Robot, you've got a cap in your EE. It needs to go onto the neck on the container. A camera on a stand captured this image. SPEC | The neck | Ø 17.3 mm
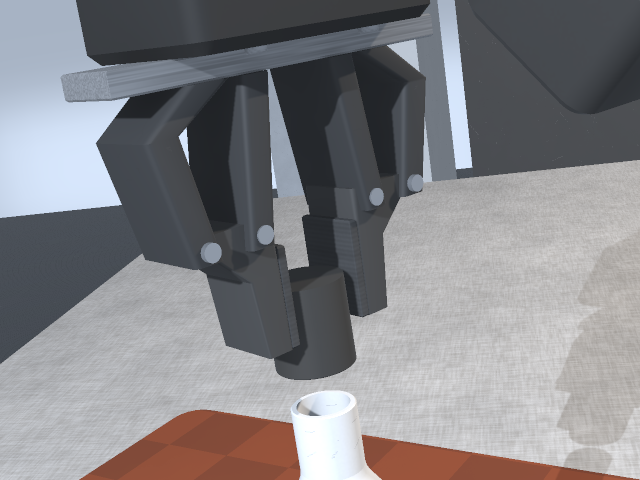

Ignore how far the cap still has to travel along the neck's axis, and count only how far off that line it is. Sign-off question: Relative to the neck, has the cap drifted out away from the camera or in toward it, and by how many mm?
Out away from the camera, 4 mm

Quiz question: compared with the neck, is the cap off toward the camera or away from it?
Away from it

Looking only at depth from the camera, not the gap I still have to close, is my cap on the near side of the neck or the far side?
It's on the far side.
